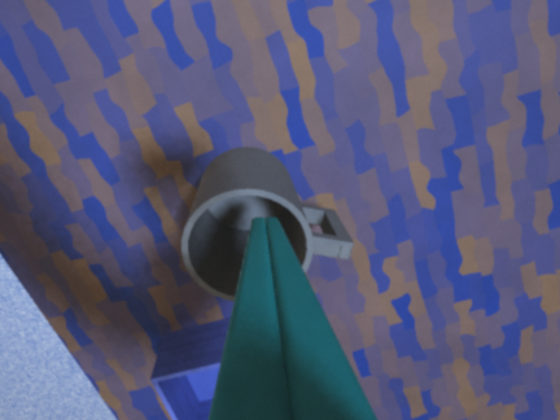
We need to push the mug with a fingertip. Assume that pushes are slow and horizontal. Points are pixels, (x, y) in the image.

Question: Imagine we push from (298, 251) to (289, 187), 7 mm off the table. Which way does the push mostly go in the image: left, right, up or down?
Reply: up

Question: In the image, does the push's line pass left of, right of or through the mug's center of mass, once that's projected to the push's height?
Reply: Right of it

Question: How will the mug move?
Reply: It slides, and turns counterclockwise by about 30° (seen from above).
